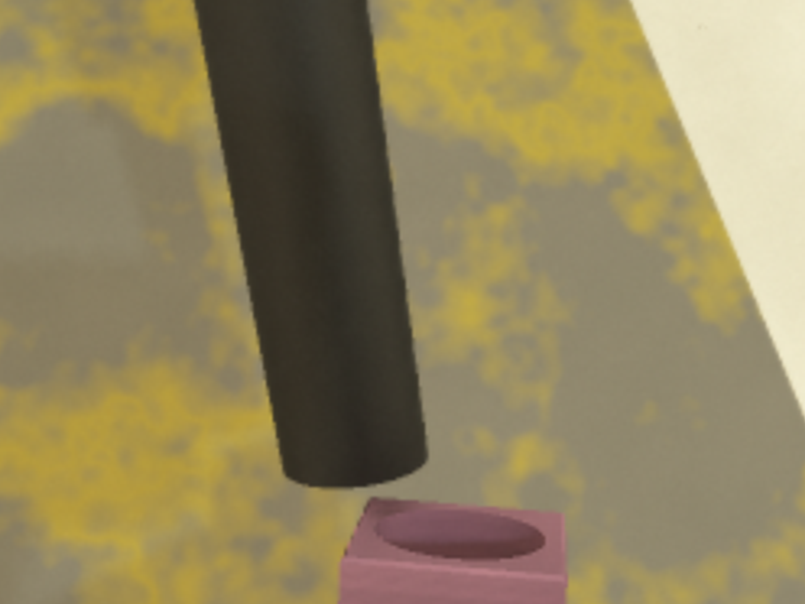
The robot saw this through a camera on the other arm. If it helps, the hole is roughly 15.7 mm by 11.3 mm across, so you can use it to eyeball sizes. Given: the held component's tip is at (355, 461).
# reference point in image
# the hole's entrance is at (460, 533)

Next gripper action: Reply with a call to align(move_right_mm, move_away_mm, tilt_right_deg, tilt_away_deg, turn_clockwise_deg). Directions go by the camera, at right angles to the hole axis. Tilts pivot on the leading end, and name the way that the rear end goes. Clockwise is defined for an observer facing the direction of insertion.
align(10.2, -7.8, 9, 10, -1)

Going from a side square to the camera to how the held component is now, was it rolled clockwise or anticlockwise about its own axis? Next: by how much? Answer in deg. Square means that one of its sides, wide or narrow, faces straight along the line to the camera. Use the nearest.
14.9° clockwise
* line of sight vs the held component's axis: 61.5°
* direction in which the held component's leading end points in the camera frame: [0.11, 0.93, 0.35]
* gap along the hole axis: 3.8 mm
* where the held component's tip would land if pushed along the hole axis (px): (354, 497)
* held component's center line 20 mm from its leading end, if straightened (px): (362, 257)
